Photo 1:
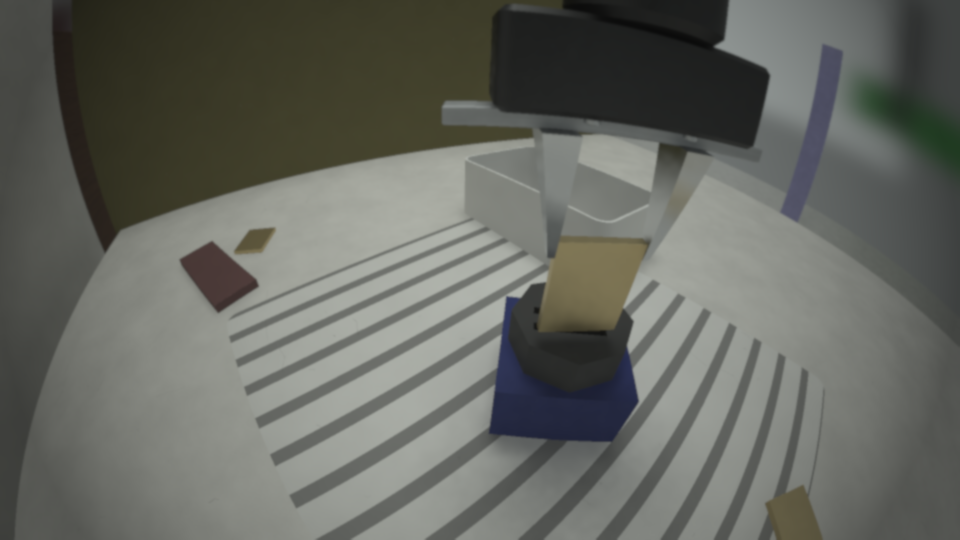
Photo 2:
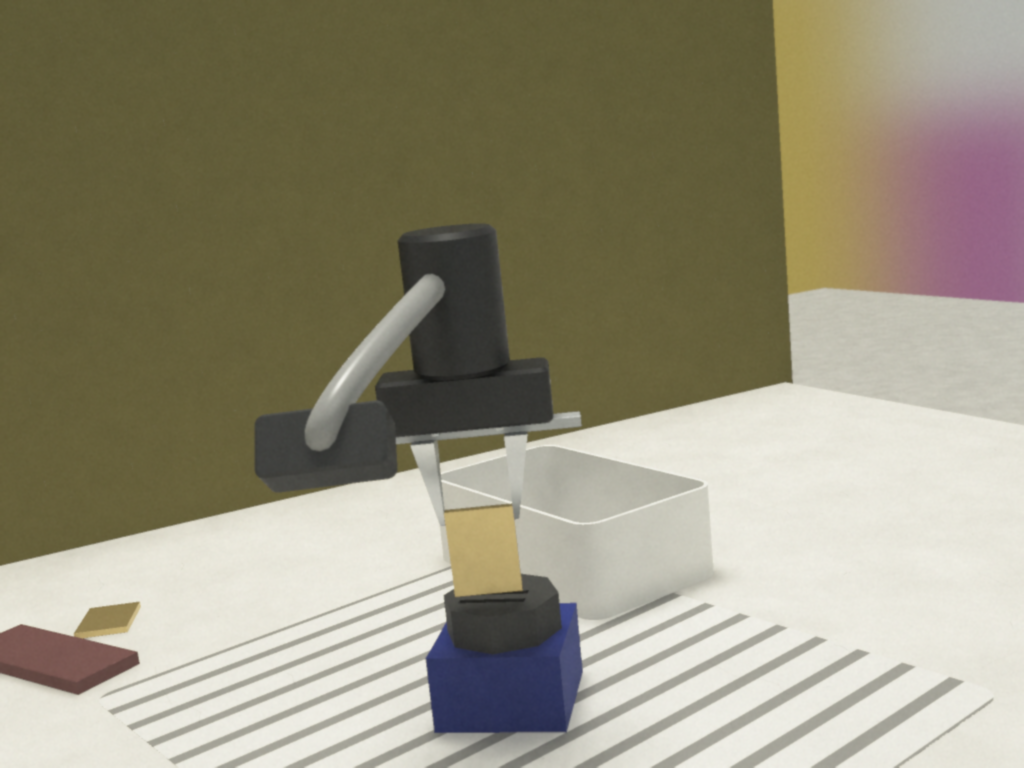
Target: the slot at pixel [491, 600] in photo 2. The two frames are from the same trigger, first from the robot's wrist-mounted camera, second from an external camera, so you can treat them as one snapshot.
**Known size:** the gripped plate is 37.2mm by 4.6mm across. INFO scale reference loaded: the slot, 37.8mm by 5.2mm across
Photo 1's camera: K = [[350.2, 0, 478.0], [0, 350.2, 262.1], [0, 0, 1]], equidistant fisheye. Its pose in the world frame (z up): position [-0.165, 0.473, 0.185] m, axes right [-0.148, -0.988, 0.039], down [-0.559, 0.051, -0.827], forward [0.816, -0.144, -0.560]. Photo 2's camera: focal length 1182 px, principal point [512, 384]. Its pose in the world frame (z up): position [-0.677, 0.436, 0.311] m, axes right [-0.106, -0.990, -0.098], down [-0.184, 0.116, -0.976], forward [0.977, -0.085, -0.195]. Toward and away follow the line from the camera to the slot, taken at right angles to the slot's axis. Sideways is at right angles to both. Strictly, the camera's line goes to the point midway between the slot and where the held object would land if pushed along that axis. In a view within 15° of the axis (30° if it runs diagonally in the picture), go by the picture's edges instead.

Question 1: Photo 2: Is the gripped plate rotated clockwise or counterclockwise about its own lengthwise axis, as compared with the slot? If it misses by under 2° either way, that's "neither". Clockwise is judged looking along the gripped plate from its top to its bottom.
Counterclockwise
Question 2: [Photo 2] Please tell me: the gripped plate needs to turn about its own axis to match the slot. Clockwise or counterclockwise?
Clockwise
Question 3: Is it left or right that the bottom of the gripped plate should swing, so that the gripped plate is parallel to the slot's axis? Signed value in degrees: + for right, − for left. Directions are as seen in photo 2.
-1
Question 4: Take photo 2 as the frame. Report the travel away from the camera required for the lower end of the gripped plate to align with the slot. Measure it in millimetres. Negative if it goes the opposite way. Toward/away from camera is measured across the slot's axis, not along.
6.6
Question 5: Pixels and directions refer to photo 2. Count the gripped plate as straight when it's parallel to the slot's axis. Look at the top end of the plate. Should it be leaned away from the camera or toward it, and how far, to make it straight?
Away from the camera, 4 degrees
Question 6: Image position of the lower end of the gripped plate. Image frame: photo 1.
[576, 327]
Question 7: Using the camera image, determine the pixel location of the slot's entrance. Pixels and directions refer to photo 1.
[570, 329]
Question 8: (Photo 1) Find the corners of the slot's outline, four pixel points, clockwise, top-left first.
[533, 322], [606, 329], [607, 336], [533, 329]
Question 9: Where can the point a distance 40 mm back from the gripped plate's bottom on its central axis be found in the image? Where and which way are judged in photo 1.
[597, 260]
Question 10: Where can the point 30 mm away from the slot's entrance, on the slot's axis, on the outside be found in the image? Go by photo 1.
[584, 281]
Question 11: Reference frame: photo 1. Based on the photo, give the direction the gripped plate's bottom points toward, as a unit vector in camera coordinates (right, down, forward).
[-0.03, 0.78, 0.62]
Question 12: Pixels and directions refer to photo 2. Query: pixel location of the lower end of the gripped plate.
[488, 591]
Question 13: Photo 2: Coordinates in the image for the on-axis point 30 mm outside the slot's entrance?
[486, 549]
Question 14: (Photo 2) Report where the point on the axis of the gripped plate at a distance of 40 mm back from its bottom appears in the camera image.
[480, 524]
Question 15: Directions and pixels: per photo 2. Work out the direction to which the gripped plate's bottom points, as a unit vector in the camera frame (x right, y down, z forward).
[0.11, 0.96, 0.27]
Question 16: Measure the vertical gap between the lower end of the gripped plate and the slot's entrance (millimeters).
7.9 mm
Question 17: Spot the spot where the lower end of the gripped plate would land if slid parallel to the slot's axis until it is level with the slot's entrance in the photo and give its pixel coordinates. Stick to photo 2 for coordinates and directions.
[490, 605]
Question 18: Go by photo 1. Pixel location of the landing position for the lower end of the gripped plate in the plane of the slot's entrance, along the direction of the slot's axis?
[572, 339]
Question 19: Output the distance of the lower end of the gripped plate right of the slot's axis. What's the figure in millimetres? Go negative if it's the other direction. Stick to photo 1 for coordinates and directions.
2.3
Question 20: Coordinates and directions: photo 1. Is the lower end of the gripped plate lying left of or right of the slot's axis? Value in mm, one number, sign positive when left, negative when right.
-2.3
